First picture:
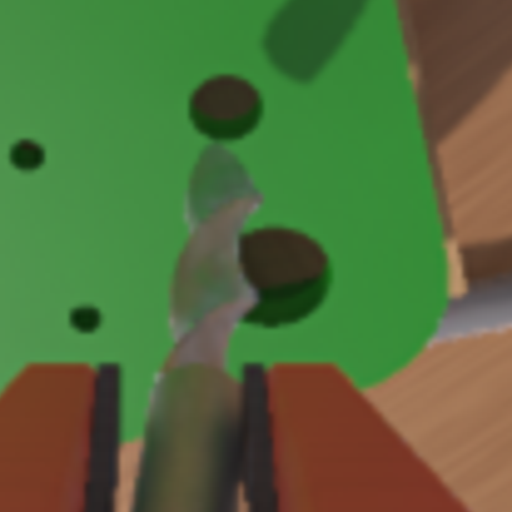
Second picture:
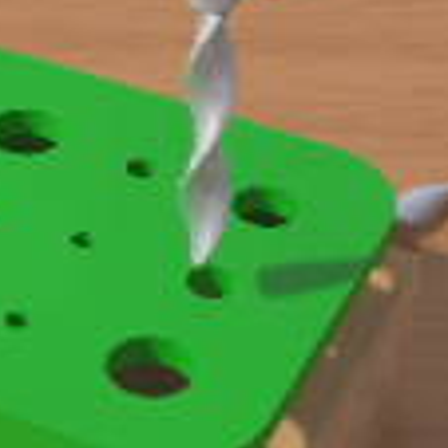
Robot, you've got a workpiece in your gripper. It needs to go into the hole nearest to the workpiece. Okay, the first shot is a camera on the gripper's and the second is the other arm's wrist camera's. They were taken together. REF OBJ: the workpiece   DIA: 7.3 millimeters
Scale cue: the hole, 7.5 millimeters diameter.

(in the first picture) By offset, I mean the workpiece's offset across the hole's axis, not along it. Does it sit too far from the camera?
Yes.

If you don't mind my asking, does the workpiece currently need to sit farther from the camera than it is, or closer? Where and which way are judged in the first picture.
closer

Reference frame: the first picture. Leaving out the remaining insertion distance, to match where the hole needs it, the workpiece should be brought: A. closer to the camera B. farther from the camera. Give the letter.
A

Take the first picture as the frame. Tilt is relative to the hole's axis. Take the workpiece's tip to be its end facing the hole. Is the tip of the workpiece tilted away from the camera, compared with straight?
Yes

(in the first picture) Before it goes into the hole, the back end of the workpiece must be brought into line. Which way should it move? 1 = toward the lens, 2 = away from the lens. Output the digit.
2

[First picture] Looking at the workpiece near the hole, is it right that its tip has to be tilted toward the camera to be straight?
Yes

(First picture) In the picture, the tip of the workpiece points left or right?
right
